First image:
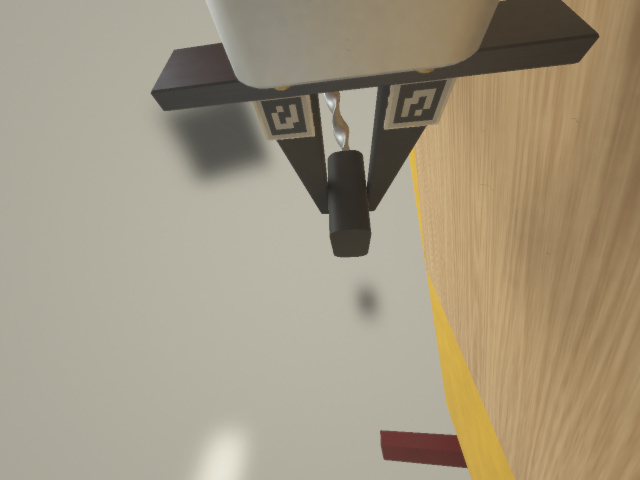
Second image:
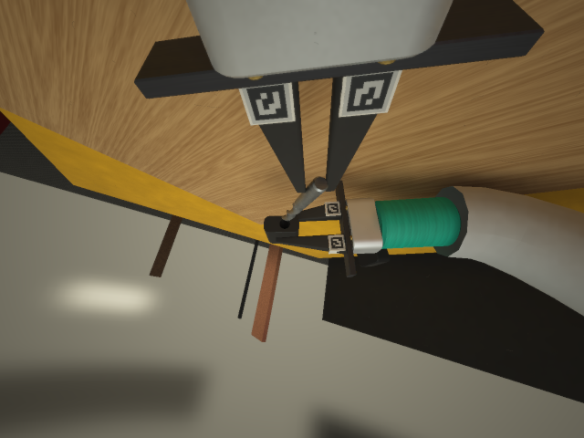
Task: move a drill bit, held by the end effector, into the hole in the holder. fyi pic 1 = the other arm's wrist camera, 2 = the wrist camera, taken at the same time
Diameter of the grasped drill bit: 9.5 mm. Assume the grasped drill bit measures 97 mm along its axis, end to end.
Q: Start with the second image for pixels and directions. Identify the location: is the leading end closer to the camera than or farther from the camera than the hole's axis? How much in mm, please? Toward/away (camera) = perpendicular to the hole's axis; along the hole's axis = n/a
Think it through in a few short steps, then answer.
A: The second image: leading end at (285, 218), hole at (284, 223)
The first image: leading end at (346, 150), hole at (345, 169)
Let g be the gap along the axis, d the offset away from the second image's camera, and s the offset to the right in the second image
s ≈ 1.6 mm
In the second image it looks 5.2 mm out along the axis: 0.35 g + 0.94 d - 0.01 s = 5.2
In the first image it looks 10.7 mm out along the axis: 0.78 g - 0.07 d + 0.63 s = 10.7
Solving: g = 12.5 mm, d = 0.9 mm
Final answer: 0.9 mm farther
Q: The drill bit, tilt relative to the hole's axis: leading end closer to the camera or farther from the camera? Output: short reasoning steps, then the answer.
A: Leading end at (285, 218)
50 mm back along its center line: (298, 205)
If it were straight, that would be at (283, 194)
The difference has a component of 11.0 px closer to the camera
At about 1.15 px/mm, that's 11.0 / 1.15 = 9.6 mm
Its rear end leans asin(9.6 / 50) = 11° that way, so its leading end points farther from the camera
Final answer: Farther
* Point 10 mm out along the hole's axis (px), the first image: (344, 156)
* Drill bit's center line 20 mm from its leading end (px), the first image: (338, 120)
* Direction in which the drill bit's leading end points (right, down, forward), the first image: [0.20, 0.96, -0.19]
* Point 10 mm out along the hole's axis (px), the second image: (284, 220)
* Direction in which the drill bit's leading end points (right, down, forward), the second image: [-0.21, 0.22, 0.95]
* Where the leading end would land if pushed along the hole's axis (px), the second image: (286, 222)
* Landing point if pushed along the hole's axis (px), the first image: (347, 167)
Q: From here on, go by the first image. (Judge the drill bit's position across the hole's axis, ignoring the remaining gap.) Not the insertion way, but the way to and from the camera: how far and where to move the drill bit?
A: 1.5 mm farther from the camera
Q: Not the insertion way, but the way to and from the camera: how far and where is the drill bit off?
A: 1.5 mm too close to the camera
